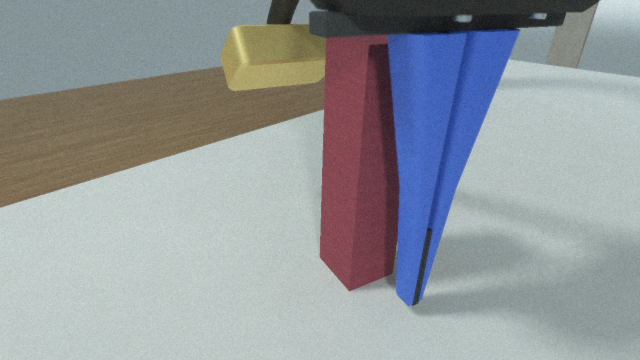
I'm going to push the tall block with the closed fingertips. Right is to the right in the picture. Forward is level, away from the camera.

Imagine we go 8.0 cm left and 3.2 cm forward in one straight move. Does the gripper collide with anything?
Yes
